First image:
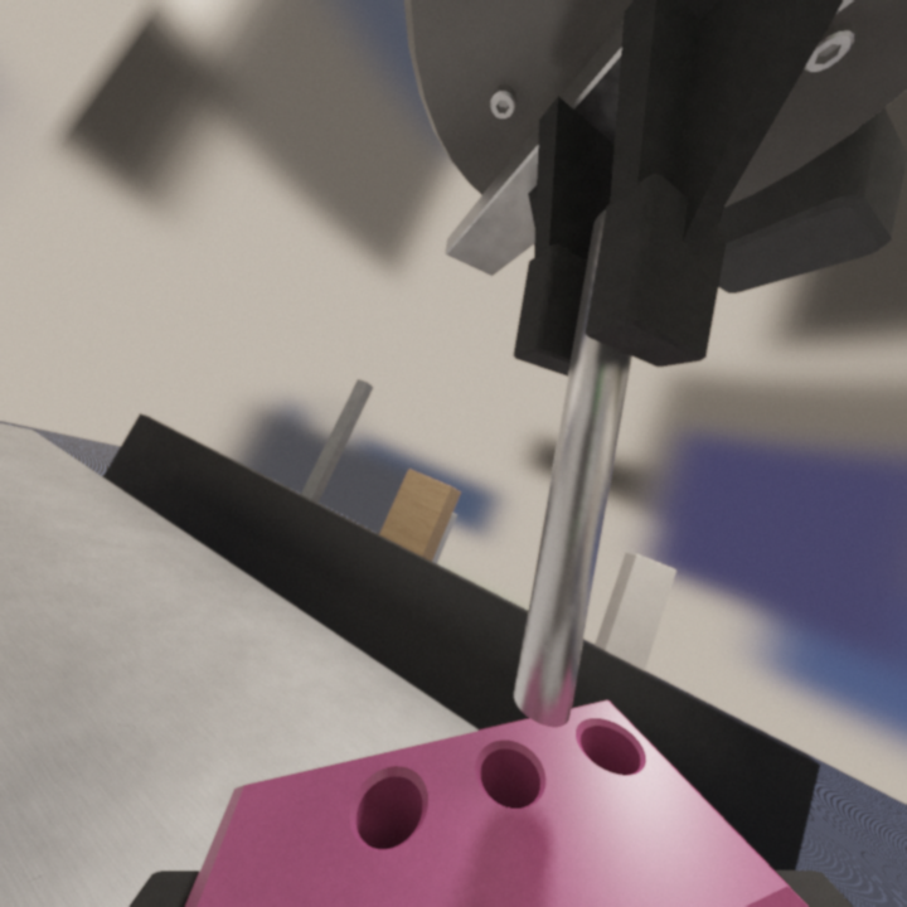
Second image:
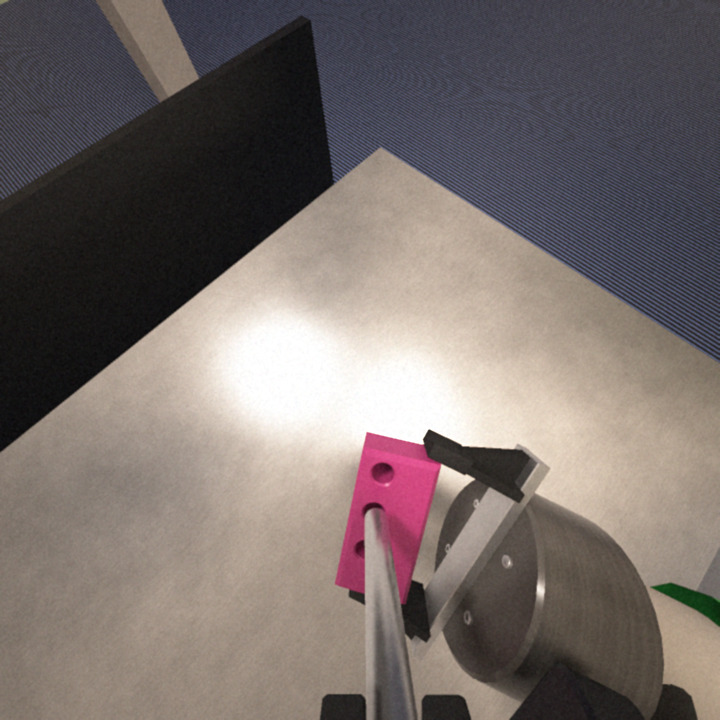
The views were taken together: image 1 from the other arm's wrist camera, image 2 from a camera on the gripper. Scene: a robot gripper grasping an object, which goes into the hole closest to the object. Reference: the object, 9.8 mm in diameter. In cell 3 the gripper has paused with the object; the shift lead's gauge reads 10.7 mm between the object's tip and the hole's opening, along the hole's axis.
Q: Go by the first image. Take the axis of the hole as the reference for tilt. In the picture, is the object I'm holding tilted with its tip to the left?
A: Yes

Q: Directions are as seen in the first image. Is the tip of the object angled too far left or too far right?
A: Too far left

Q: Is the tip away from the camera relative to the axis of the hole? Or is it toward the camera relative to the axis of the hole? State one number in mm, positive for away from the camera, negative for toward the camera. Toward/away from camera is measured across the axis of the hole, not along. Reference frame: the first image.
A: 2.7
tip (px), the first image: (541, 703)
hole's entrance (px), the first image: (509, 770)
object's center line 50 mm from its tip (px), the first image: (588, 429)
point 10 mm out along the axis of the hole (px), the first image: (509, 713)
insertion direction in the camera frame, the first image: [0.00, 1.00, -0.01]
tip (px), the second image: (375, 519)
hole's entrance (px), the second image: (374, 513)
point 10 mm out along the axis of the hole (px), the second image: (372, 530)
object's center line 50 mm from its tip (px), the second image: (387, 658)
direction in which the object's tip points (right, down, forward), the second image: [0.01, 0.00, 1.00]
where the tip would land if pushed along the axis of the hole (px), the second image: (377, 502)
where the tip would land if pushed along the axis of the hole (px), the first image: (542, 762)

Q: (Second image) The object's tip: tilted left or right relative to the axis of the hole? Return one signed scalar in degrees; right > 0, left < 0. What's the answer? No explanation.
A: -5
